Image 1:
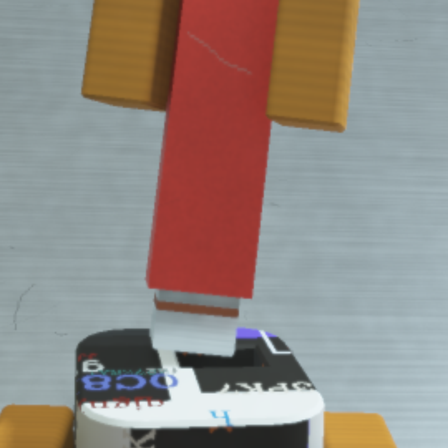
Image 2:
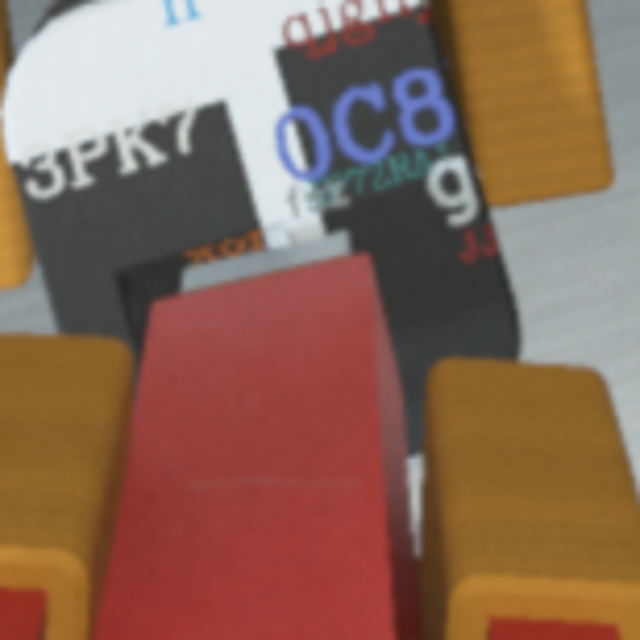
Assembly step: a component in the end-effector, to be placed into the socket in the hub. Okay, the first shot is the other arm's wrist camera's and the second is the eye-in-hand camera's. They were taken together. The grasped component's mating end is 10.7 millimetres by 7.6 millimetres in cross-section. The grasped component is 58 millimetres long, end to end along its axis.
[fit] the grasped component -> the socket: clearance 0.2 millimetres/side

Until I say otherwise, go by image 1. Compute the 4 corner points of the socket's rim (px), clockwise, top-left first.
(174, 346), (254, 345), (265, 365), (180, 367)
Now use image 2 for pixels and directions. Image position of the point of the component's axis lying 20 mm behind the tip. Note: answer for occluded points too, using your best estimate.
(274, 425)
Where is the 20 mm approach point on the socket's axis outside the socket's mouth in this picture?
(230, 380)
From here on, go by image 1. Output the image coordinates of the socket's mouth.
(218, 355)
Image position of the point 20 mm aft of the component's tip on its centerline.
(208, 196)
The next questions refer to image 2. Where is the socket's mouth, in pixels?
(220, 312)
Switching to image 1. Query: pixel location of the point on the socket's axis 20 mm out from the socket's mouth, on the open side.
(223, 206)
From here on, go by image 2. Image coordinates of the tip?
(279, 303)
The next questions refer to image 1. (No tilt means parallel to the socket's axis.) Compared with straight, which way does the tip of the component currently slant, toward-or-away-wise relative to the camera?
Toward the camera
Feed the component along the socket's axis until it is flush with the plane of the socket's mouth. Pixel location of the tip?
(190, 355)
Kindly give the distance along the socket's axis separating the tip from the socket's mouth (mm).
1.1
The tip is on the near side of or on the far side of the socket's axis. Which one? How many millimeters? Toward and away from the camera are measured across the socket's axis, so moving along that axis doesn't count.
0.2 mm to the near side
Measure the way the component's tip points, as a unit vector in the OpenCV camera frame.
[-0.12, 0.99, -0.13]
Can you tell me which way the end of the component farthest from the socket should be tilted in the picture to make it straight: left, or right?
Left
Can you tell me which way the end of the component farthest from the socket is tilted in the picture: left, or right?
Right
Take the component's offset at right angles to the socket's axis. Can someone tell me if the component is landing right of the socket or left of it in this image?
It's landing left of it.
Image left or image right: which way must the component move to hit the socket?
Image right
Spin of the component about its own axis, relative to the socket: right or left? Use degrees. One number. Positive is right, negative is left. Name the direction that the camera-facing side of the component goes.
-3
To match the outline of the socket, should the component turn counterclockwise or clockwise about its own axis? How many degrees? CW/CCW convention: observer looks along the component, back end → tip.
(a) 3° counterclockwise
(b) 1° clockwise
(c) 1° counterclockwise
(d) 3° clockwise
a
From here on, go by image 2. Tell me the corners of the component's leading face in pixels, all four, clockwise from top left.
(189, 267), (342, 232), (368, 340), (215, 375)
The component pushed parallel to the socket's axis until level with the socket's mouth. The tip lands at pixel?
(278, 300)
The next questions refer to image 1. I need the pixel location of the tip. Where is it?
(190, 347)
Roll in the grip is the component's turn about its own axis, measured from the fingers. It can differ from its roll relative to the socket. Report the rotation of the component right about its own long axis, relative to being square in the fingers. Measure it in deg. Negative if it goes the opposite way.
16
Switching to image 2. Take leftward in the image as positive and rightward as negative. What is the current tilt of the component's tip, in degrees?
-4°
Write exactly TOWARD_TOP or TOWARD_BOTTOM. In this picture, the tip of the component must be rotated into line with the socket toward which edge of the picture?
TOWARD_BOTTOM
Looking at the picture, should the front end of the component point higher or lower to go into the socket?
lower
